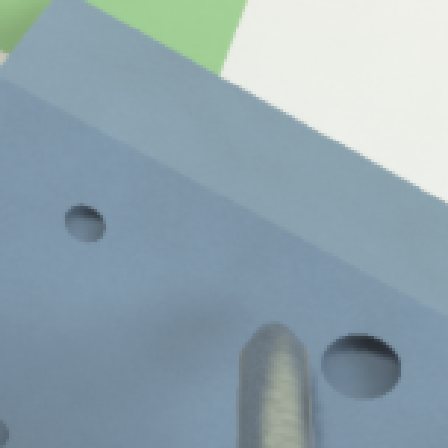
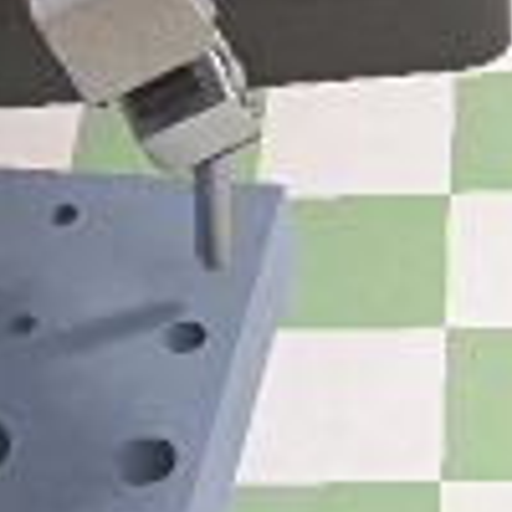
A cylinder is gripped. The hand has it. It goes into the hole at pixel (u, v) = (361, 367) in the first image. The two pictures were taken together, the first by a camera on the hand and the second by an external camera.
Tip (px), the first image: (274, 338)
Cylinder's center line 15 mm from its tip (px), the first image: (274, 404)
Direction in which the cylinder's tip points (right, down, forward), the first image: [-0.03, -0.58, 0.81]
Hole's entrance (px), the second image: (183, 336)
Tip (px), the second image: (213, 264)
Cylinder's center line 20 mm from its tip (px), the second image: (212, 212)
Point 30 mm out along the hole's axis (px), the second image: (170, 248)
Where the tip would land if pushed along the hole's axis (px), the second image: (218, 298)
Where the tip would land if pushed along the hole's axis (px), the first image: (287, 290)

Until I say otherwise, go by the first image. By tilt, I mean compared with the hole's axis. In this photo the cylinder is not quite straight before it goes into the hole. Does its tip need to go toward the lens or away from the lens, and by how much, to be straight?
Toward the lens, 4°

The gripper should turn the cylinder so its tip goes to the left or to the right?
So the tip goes to the right.

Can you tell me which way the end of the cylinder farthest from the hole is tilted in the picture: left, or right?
Right

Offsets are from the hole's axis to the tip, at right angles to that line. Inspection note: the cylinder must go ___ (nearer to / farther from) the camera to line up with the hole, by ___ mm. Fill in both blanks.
Farther from, 10.2 mm

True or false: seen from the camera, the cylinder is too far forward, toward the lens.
True

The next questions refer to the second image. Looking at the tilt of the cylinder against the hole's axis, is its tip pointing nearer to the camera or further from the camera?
Further
